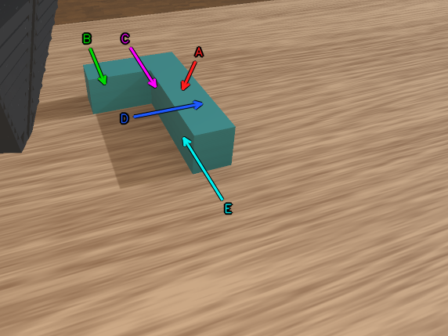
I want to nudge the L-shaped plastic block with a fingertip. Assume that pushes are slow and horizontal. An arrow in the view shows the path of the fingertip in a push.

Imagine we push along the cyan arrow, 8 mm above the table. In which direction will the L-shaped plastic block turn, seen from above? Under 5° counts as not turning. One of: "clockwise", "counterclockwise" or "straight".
straight

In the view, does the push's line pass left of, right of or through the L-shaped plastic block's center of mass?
Through it

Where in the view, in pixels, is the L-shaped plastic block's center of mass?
(161, 98)

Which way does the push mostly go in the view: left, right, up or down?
up
